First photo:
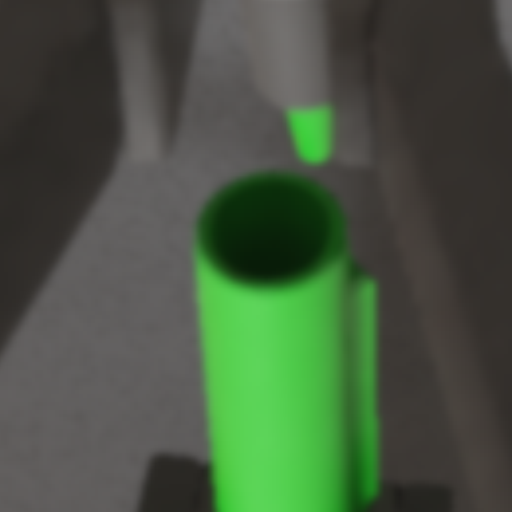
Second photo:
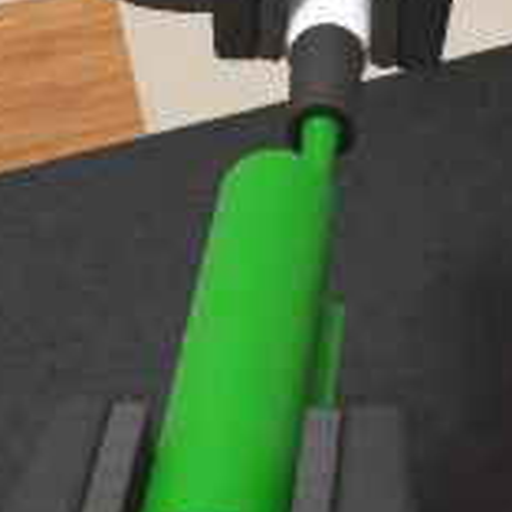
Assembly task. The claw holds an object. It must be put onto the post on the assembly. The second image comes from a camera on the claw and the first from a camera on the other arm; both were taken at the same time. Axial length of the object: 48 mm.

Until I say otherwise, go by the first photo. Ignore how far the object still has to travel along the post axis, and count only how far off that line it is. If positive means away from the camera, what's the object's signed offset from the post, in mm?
-2.1 mm
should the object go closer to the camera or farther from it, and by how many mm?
farther from the camera, 2.1 mm
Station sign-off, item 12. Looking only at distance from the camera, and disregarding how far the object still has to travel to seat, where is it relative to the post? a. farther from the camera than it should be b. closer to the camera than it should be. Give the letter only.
b
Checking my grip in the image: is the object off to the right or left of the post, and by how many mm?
Left, 3.5 mm
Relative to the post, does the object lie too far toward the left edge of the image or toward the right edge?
It lies too far toward the left edge.
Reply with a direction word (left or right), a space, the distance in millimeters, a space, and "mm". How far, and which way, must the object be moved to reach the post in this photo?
right 3.5 mm
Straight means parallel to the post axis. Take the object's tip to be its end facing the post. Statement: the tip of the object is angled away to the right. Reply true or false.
true
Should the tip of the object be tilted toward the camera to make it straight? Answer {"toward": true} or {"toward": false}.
{"toward": true}
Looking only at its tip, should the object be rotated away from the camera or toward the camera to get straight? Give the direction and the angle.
Toward the camera, 6°
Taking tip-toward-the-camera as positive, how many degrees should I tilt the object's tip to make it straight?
6 degrees
